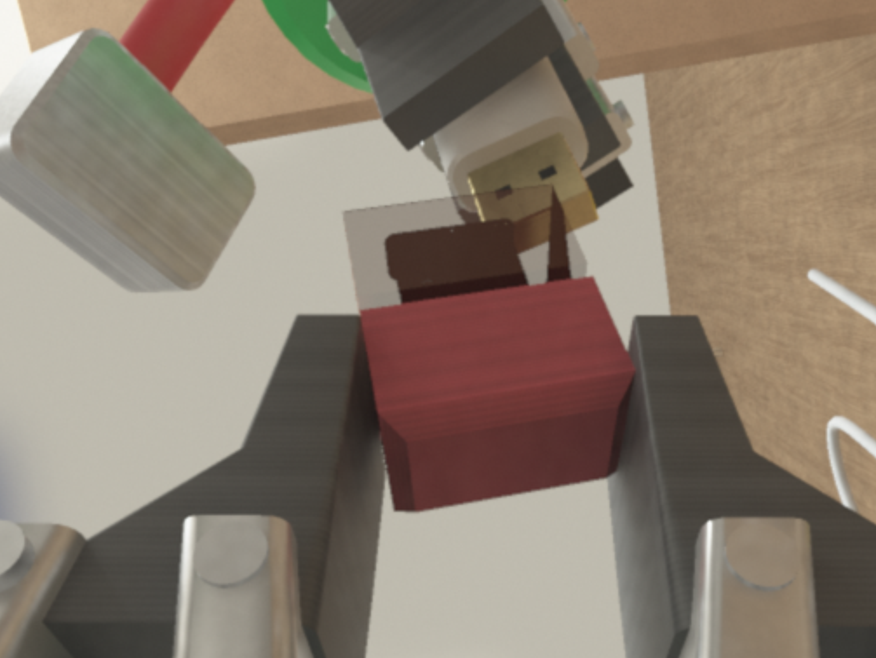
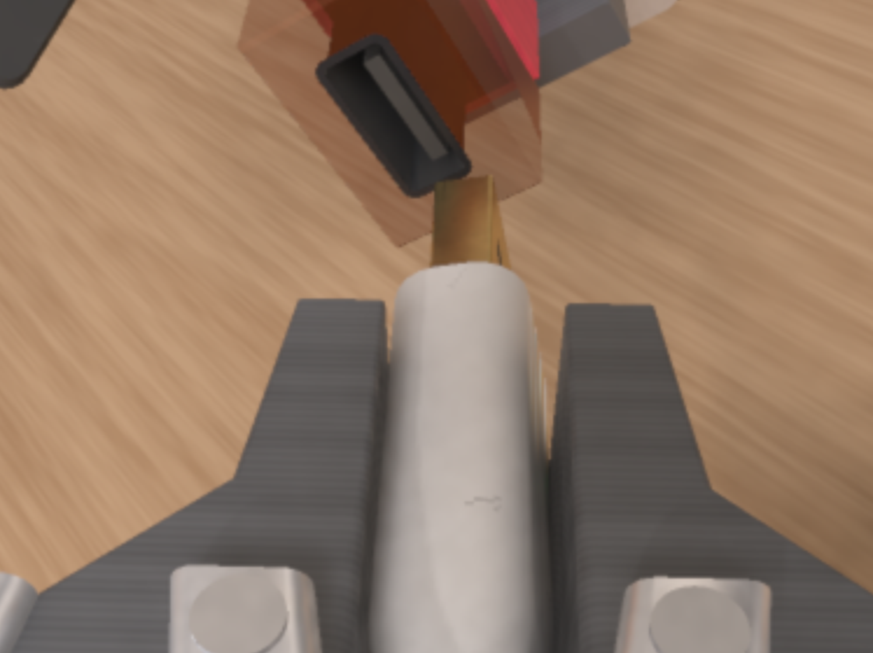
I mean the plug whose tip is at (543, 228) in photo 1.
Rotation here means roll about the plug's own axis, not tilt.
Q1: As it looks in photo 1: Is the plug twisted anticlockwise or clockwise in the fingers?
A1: clockwise

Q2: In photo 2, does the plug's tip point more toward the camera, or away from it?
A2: away

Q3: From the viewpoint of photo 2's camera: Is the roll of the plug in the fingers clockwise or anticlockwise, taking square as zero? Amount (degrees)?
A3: 10.8° anticlockwise

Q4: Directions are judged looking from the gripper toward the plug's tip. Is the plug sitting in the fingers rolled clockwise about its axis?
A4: no

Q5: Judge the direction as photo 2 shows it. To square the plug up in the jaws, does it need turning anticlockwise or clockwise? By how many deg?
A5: 10.8° clockwise
